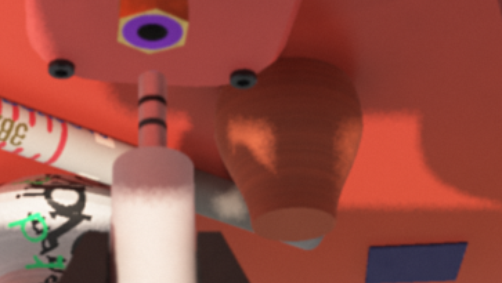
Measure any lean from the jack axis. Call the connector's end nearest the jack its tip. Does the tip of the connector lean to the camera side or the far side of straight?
It leans to the far side, by 6°.
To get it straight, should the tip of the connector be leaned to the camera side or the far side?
Lean it 6° to the camera side.
